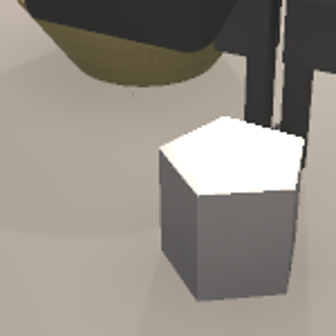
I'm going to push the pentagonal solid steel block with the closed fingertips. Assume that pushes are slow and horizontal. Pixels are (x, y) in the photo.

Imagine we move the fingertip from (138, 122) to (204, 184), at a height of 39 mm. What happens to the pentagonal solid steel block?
It slides, and turns counterclockwise by about 40° (seen from above).
